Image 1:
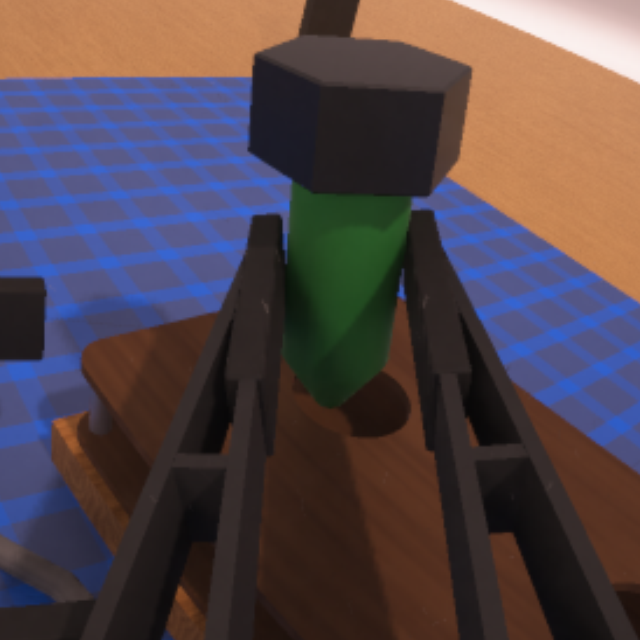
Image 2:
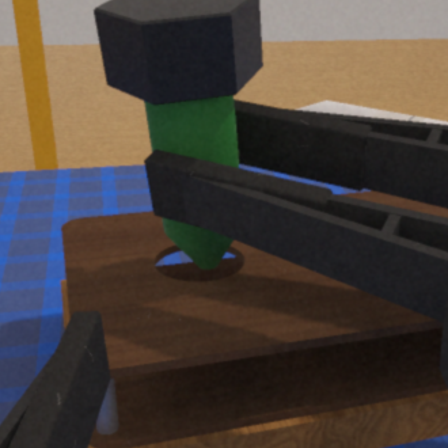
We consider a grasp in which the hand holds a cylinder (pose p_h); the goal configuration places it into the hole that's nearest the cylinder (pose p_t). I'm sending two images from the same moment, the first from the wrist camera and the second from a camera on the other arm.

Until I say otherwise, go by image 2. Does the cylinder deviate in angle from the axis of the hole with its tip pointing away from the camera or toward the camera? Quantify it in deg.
Away, 7 degrees
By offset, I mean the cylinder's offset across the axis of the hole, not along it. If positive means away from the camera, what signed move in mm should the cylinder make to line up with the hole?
+7.7 mm
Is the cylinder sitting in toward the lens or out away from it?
in
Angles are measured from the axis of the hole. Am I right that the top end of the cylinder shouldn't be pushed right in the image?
No
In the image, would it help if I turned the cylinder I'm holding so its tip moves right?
No
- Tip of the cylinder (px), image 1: (329, 399)
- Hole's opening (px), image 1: (352, 395)
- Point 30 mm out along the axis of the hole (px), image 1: (391, 274)
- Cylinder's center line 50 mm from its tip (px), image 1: (355, 162)
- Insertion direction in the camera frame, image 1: [-0.23, 0.90, 0.38]
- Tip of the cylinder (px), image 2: (208, 263)
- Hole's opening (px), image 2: (199, 260)
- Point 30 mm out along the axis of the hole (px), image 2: (196, 156)
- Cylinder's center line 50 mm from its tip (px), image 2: (187, 80)
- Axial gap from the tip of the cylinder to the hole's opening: 2.8 mm
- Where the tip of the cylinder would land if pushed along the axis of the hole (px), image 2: (208, 272)
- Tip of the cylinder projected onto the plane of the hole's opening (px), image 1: (325, 409)
